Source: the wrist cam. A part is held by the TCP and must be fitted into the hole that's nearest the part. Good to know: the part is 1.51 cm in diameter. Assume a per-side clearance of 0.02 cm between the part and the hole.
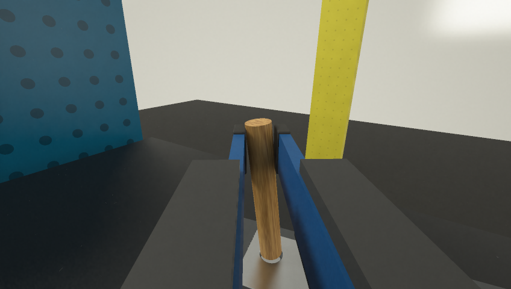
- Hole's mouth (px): x=270, y=253
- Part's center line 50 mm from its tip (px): x=264, y=190
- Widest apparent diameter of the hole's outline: 22 px
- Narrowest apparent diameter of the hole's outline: 18 px
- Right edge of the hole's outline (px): x=281, y=254
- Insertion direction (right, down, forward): [-0.02, 0.94, 0.33]
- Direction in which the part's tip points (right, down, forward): [0.11, 0.93, 0.34]
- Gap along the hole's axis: 2.2 mm
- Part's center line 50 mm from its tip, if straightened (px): x=274, y=189
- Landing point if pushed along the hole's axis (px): x=270, y=253

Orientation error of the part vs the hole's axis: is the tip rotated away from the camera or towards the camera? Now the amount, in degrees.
Away, 2.0°

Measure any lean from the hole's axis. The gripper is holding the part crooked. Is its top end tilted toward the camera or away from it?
toward

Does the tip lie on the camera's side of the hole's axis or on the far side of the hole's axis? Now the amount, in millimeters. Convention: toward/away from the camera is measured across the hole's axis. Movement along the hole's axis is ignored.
0.0 mm
